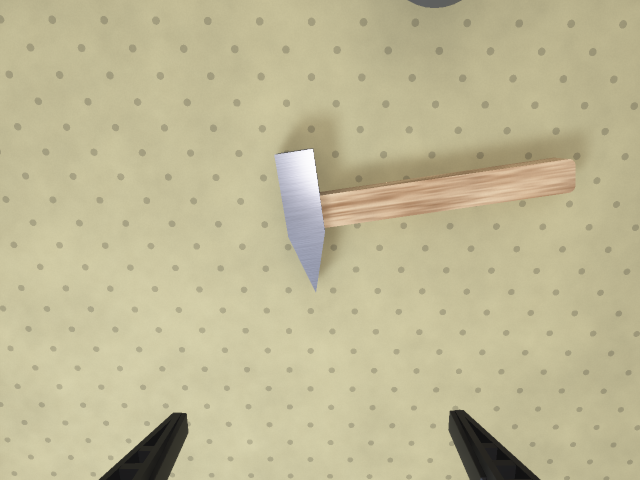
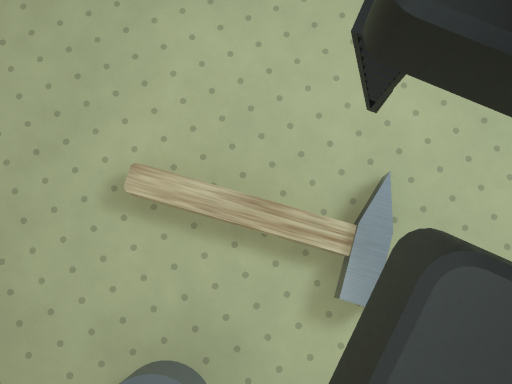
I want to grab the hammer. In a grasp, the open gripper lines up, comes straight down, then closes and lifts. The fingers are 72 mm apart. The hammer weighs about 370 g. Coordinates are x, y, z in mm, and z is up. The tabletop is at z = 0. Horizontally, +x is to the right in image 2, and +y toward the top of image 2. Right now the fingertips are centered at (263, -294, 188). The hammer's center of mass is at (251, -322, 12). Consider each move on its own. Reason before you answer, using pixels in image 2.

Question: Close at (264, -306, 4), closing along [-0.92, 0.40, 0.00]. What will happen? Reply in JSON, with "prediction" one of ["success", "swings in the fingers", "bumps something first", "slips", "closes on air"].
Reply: Open fingertips: (322, 203) and (415, 244)
Their height above the table: 4 mm
Way in: clear.
The fingers overlap it by 20 mm from their tips.
Width at the pads: 22 mm
Once gripped, the pads press on it about 10° from head-on.
Weight: about 370 g
Center of mass: (353, 245), 21 mm horizontally from the middle of where it's gripped
The pads can hold that.
Answer: {"prediction": "success"}

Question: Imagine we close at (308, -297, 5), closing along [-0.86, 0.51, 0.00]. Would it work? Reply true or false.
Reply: Open fingertips: (386, 186) and (475, 236)
Their height above the table: 5 mm
Way in: a finger hits the hammer at (389, 184).
Answer: false
